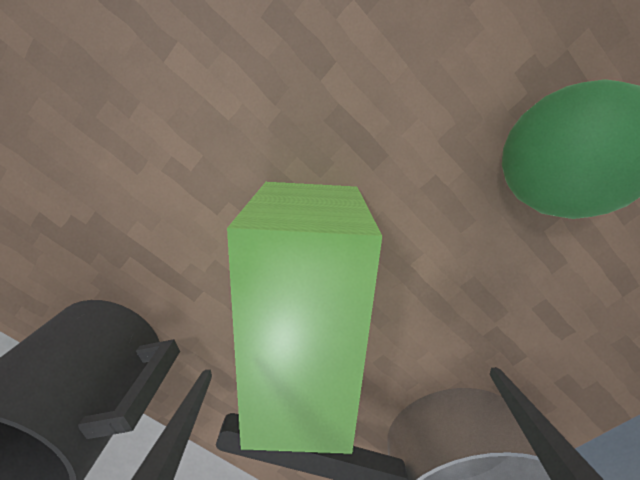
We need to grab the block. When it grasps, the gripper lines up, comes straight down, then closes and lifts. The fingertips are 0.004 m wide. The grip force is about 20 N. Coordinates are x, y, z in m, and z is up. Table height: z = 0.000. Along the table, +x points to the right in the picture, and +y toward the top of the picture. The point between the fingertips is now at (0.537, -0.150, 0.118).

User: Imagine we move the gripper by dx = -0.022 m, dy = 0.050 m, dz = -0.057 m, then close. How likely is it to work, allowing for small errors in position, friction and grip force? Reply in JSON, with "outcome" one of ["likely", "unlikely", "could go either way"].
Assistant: {"outcome": "unlikely"}

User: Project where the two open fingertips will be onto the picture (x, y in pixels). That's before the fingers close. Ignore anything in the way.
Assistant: (191, 203) and (405, 200)

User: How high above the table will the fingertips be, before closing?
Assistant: 0.060 m
